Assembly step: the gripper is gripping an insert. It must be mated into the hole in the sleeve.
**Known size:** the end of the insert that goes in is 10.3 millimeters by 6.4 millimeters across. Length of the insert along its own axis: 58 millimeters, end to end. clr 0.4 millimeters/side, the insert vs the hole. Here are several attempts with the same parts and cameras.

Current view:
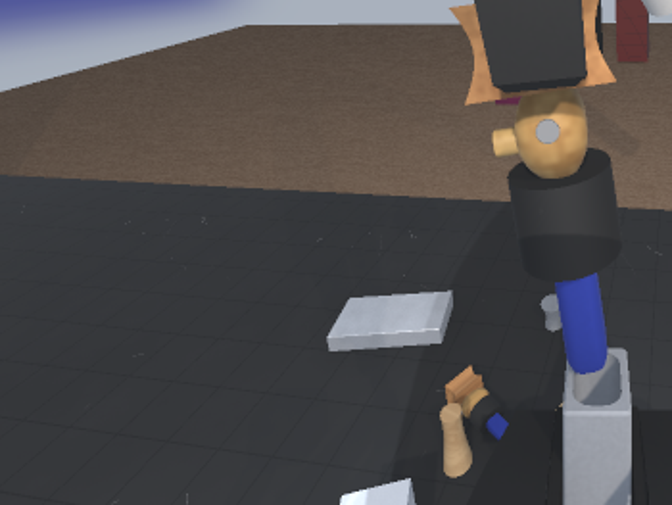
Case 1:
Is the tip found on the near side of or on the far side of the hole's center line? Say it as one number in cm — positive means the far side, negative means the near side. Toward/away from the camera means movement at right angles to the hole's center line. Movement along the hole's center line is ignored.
0.36
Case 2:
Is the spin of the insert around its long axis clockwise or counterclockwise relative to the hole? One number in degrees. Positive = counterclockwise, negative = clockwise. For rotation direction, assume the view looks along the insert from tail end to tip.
2
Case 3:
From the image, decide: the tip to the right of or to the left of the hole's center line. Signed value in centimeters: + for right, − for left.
-0.13
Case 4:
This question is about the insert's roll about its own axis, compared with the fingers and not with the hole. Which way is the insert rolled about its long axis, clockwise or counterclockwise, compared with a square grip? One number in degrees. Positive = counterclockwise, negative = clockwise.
3
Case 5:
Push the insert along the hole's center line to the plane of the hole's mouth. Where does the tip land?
(588, 360)
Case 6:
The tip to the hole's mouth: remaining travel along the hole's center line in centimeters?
0.11 cm

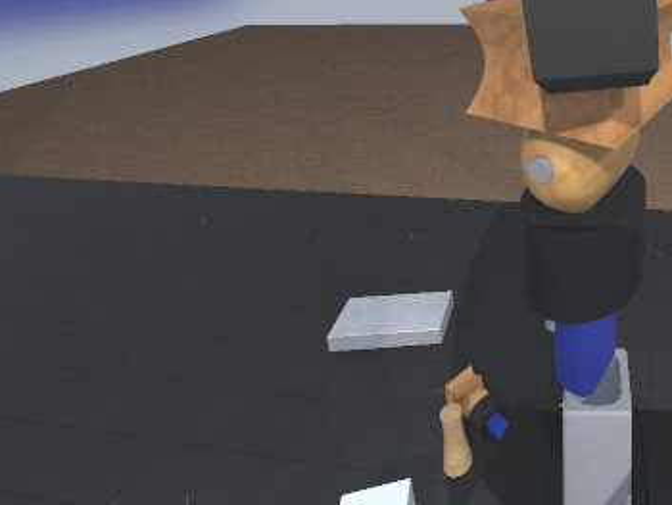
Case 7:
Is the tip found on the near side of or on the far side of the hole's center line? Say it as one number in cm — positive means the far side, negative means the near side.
0.00
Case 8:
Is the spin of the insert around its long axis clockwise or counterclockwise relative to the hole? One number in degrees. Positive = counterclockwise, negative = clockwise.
-28
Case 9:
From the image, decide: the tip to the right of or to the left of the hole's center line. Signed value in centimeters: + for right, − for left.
-0.15
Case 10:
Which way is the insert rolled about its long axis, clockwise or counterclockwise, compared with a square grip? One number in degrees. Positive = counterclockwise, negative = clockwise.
-29
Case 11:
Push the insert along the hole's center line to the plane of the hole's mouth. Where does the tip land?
(587, 377)
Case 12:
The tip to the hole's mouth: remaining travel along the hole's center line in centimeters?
0.10 cm
